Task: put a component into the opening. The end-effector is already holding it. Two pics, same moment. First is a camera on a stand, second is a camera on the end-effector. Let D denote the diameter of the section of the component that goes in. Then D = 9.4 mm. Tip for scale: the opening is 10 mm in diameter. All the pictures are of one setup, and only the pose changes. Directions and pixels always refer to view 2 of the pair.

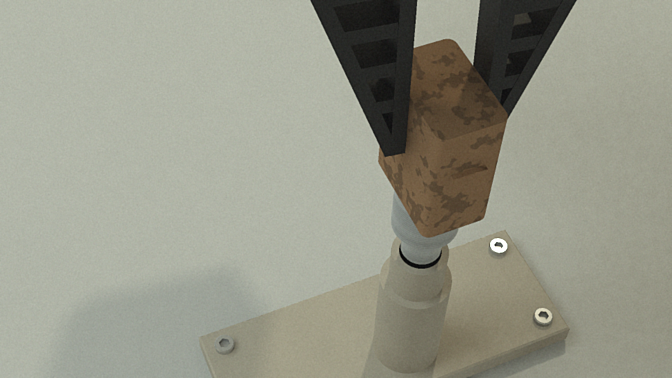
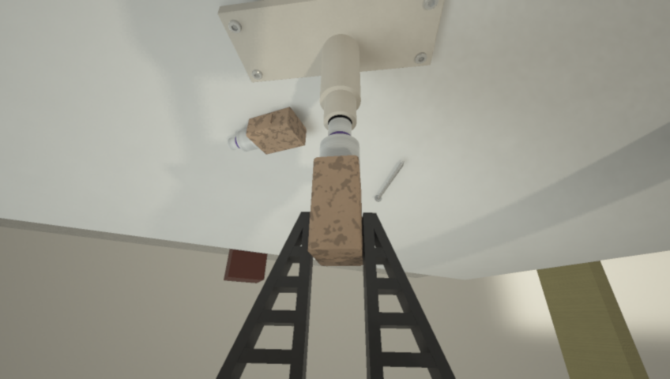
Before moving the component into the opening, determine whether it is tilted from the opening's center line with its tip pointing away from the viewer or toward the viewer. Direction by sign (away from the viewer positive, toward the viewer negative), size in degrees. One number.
0.0

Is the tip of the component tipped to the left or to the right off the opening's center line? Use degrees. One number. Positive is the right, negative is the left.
0.0

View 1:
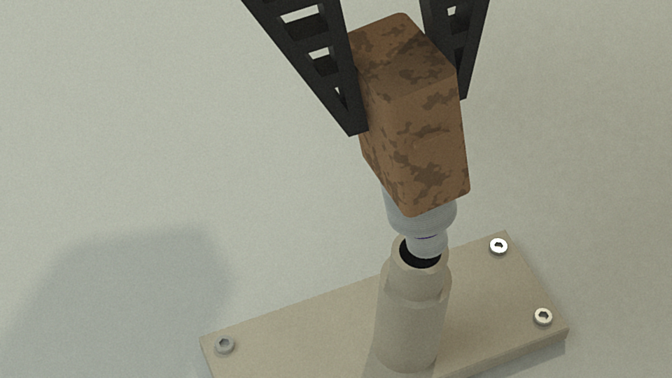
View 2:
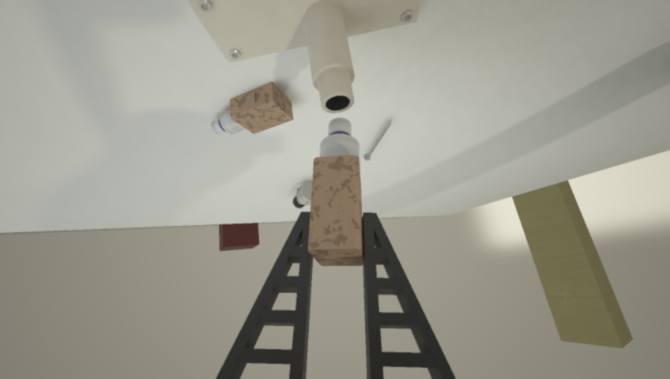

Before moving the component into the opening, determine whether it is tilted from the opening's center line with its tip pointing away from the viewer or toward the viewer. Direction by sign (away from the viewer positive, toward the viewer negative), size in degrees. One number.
11.1

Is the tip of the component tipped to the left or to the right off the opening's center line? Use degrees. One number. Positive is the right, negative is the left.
8.1

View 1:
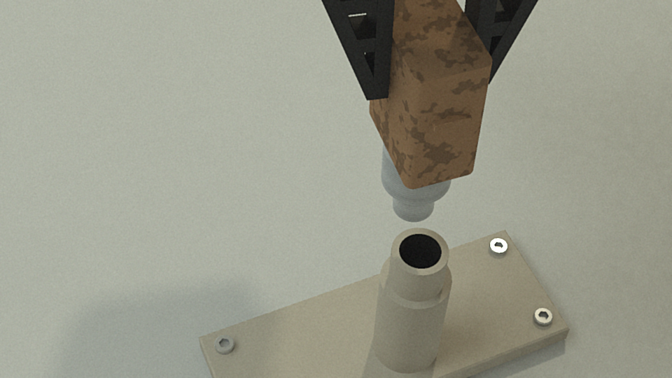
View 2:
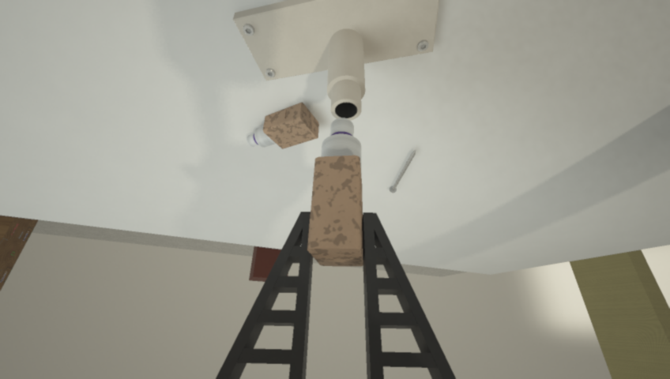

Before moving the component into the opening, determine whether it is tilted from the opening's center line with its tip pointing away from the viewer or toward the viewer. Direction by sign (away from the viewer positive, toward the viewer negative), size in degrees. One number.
0.3

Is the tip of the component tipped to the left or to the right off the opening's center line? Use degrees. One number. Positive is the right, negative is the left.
1.1

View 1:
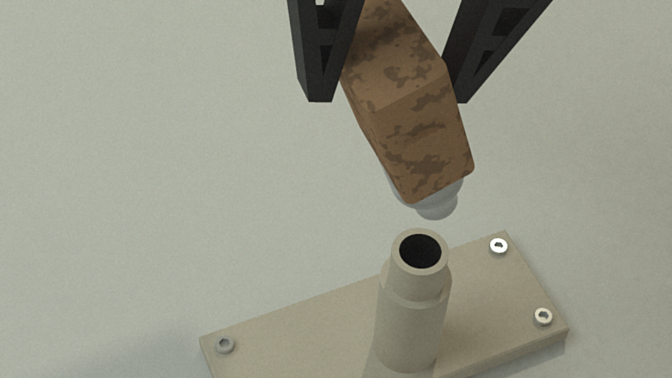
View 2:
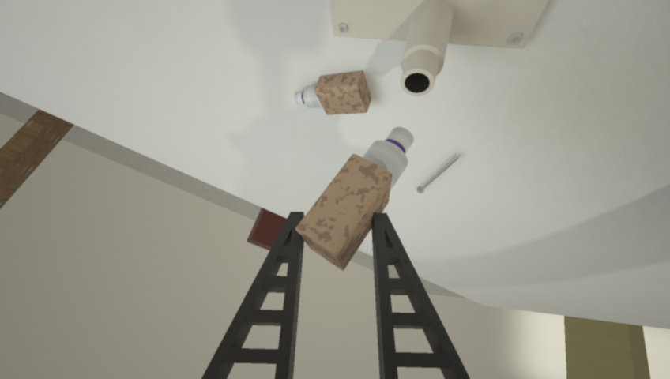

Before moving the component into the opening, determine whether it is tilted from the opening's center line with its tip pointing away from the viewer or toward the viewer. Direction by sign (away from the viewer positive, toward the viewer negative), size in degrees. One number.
-0.5

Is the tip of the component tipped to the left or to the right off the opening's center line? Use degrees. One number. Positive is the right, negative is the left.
18.0

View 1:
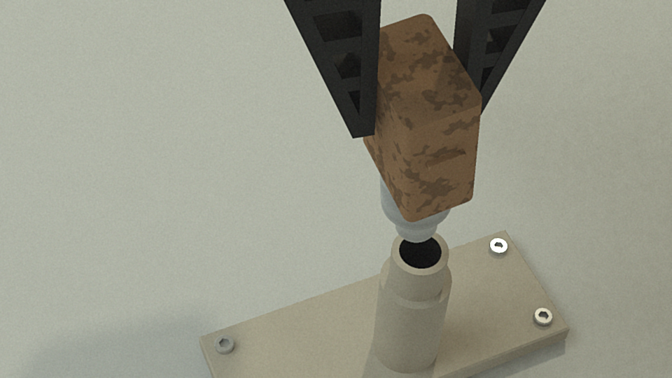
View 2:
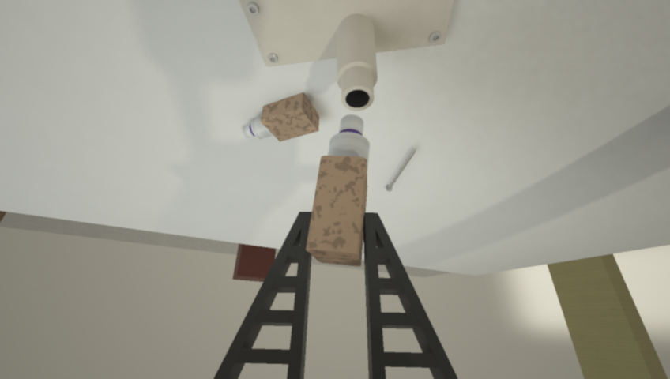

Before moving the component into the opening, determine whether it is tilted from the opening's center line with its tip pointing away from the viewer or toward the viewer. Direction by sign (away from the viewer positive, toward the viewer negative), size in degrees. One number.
-2.8

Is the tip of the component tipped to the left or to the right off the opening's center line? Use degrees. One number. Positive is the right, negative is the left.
6.1
